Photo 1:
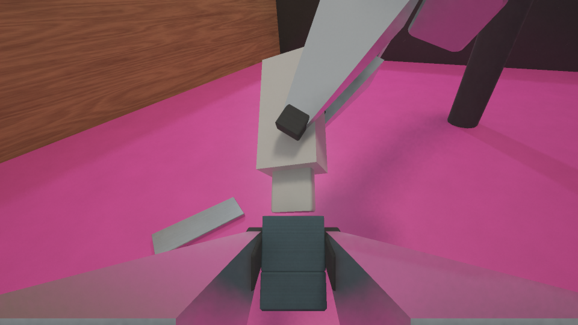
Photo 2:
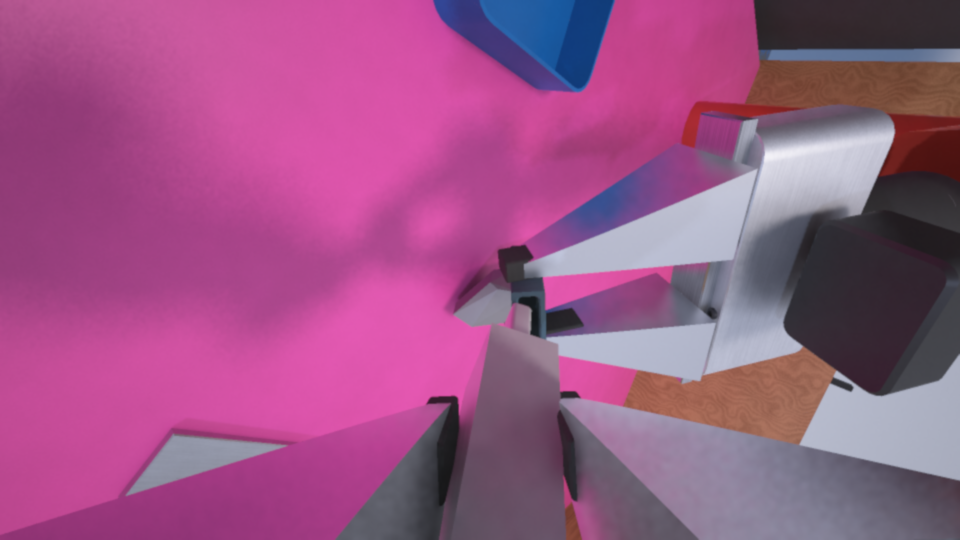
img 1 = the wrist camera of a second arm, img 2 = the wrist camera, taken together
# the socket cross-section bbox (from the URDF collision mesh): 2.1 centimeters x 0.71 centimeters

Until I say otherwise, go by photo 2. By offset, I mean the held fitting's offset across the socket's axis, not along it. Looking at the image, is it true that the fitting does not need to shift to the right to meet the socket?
No
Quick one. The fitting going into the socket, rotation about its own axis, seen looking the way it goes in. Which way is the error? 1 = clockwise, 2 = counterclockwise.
1
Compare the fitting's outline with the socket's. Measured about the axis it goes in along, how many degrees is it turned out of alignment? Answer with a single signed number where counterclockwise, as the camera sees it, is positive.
-22 degrees
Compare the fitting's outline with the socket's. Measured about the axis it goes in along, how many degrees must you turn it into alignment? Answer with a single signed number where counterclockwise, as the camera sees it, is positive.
+22 degrees
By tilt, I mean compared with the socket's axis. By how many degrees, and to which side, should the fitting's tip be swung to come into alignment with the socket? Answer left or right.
5 degrees, left
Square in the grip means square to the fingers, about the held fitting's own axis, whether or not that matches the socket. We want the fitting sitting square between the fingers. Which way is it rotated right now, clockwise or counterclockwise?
Right now it's rotated clockwise, by 20°.
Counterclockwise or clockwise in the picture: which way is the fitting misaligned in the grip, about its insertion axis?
clockwise
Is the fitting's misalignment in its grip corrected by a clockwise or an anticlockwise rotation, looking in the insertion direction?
Anticlockwise
